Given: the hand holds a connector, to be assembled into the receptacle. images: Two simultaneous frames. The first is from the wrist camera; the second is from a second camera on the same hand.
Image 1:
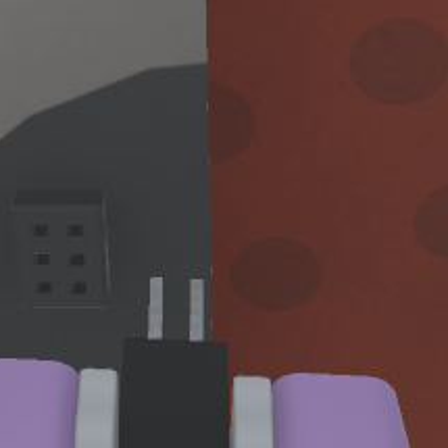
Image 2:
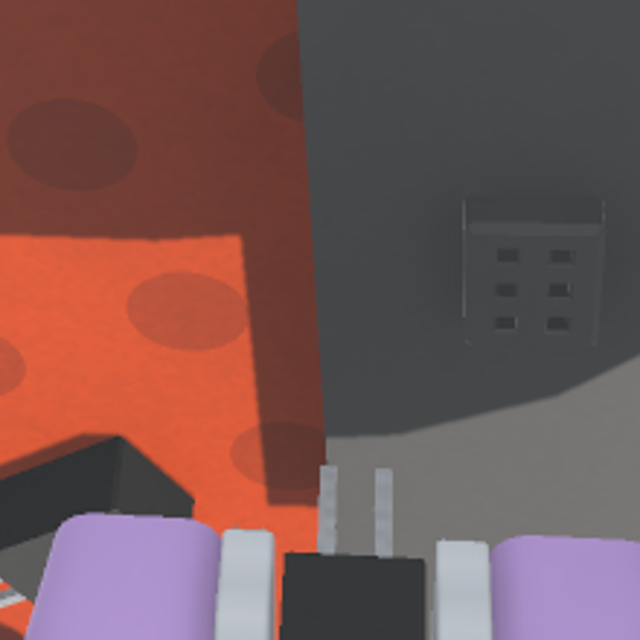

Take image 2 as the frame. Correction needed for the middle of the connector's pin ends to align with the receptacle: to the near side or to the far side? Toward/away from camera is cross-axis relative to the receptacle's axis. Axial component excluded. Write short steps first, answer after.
Image 2: tip at [355, 510], receptacle at [533, 292]
Image 1: tip at [176, 310], receptacle at [59, 261]
Let g be the gap along the axis, d the offset away from image 2's camera, and s the offset to the right in image 2
s ≈ -8.6 mm
In image 2 it looks 9.9 mm out along the axis: 0.77 g + 0.64 d + 0.04 s = 9.9
In image 1 it looks 2.0 mm out along the axis: 0.61 g - 0.78 d + 0.14 s = 2.0
Solving: g = 10.1 mm, d = 3.8 mm
=> Near side
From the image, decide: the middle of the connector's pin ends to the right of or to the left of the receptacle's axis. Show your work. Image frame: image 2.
Tip at [355, 510], receptacle at [533, 292]
Gap along the axis ≈ 10.1 mm
Pushed straight in, it lands at [359, 339]
Its miss has a component of 174.7 px left
Scale that way ≈ 20.23 px/mm
Offset = 174.7 / 20.23 = 8.6 mm
=> Left
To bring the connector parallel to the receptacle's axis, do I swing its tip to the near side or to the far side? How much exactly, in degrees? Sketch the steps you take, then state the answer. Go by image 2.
If it were straight, the connector would be seen about 56° from end-on
It's seen about 49° from end-on
Its rear end leans 56 - 49 = 7° to the near side, so its tip points to the far side
=> 7° to the near side
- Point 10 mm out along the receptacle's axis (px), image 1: [46, 355]
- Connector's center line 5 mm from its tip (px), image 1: [175, 372]
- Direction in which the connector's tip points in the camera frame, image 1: [0.10, -0.54, 0.83]
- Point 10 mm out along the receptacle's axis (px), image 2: [543, 464]
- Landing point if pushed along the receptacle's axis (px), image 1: [177, 217]
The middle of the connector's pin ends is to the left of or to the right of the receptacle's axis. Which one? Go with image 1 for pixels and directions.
Right
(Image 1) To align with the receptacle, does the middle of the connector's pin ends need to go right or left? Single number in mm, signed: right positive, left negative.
-8.1
